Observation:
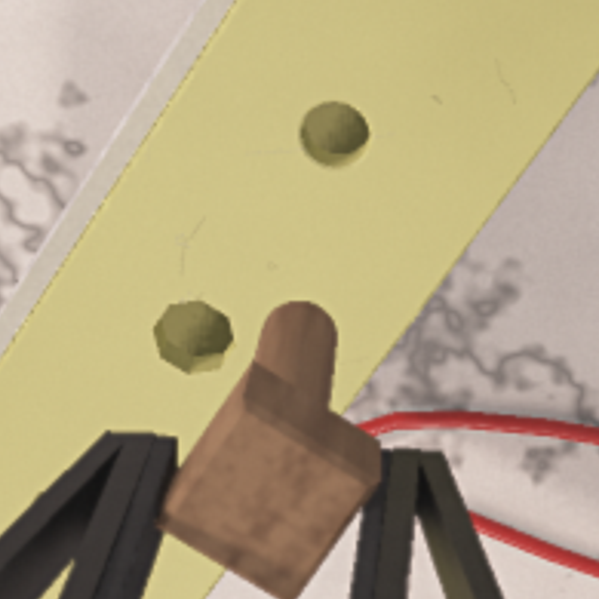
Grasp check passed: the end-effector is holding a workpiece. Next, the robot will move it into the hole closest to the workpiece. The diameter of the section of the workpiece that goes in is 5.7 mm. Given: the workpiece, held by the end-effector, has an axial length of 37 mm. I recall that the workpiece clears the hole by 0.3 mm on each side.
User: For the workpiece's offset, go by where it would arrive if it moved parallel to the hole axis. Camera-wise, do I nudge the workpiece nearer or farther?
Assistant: nearer
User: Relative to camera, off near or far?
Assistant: Far
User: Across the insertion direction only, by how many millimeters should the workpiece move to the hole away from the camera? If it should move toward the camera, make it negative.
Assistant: -2.8 mm
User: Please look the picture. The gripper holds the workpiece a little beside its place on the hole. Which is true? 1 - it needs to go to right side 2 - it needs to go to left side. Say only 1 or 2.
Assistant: 2
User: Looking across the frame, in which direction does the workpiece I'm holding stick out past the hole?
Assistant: To the right.
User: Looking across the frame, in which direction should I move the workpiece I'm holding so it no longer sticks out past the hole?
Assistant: To the left.
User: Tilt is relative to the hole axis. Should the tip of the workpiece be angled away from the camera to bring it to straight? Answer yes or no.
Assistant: no
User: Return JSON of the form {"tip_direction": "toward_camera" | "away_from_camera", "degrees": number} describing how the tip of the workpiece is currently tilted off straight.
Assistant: {"tip_direction": "away_from_camera", "degrees": 10.1}
